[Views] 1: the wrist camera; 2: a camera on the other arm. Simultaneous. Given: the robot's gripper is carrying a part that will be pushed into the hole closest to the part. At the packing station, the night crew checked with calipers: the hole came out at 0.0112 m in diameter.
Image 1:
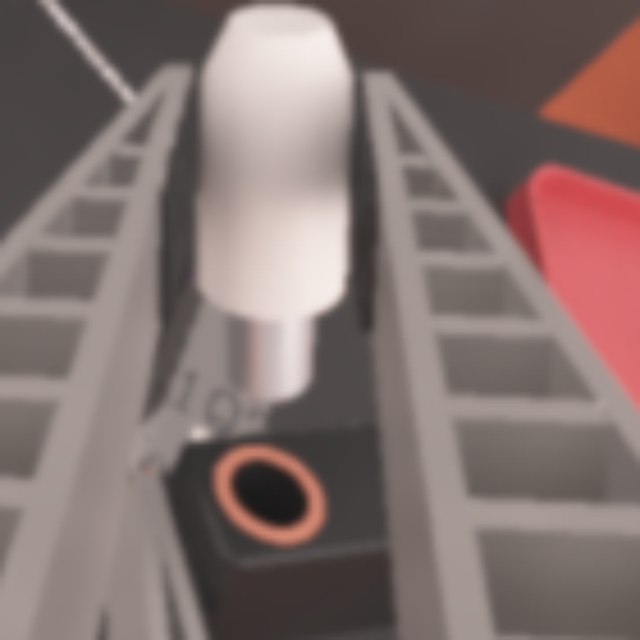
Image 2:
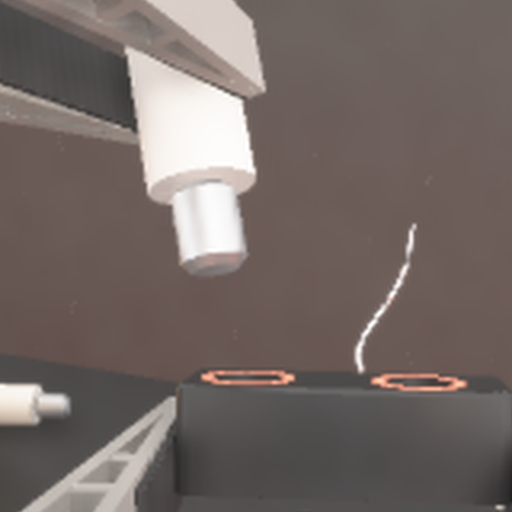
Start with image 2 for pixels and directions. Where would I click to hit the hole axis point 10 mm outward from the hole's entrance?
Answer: (250, 312)

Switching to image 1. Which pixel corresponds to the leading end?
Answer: (267, 384)

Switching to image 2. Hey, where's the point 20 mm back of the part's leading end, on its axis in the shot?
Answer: (196, 152)

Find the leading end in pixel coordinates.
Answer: (216, 270)

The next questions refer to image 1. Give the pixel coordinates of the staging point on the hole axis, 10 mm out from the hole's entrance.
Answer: (296, 433)

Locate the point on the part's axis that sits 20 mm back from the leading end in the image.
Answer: (272, 233)

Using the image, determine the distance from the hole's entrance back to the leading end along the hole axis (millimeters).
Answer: 16.4

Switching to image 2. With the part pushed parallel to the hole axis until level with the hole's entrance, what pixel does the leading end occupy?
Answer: (213, 374)

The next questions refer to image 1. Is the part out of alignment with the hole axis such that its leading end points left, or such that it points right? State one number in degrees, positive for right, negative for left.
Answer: +18

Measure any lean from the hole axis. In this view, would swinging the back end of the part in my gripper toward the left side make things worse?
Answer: Yes

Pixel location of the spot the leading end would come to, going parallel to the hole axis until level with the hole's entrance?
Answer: (225, 484)

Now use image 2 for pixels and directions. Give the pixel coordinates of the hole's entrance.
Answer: (248, 377)

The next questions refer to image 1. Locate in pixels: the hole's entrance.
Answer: (270, 492)

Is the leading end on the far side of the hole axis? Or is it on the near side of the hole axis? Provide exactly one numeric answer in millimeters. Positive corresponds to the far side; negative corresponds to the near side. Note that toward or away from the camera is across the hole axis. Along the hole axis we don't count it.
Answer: -2.3

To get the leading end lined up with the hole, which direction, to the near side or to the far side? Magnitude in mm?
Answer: 2.3 mm to the far side

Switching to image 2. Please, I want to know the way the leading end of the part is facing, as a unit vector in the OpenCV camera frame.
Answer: [0.20, 0.95, -0.23]

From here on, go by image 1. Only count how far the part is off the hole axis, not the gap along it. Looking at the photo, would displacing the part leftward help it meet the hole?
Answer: No

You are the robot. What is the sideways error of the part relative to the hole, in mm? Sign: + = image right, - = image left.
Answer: -5.6 mm

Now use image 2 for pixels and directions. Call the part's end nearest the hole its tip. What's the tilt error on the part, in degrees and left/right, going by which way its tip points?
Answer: 11° right

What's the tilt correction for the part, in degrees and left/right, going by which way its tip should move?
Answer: 11° left
